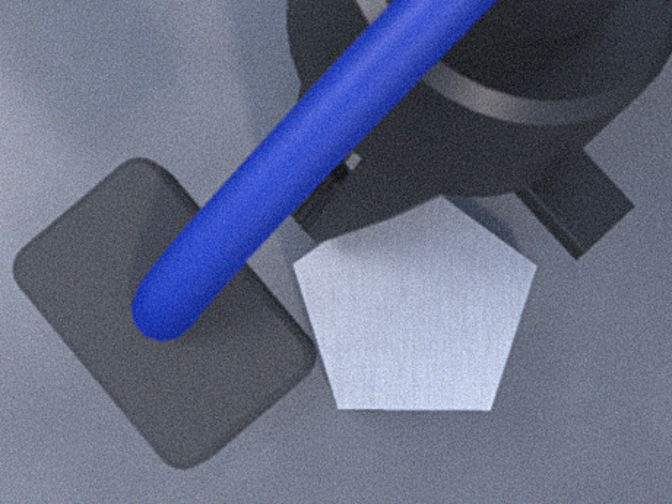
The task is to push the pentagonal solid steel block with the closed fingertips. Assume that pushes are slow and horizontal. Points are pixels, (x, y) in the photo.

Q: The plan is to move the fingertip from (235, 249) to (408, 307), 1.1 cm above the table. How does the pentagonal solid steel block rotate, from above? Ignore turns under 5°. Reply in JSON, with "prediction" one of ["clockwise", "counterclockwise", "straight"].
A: {"prediction": "straight"}
